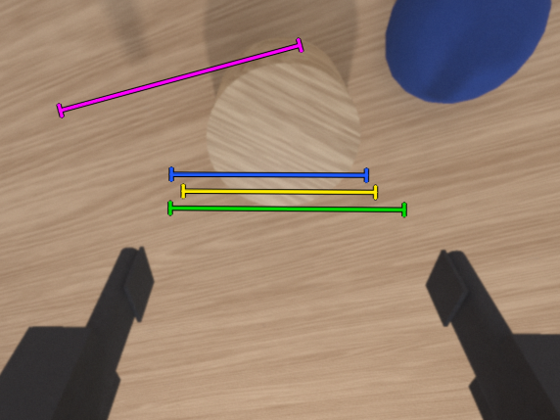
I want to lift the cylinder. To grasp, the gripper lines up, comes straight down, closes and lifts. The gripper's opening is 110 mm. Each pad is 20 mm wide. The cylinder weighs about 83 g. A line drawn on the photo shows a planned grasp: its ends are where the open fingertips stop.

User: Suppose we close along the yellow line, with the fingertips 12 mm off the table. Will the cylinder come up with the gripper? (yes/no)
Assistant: no
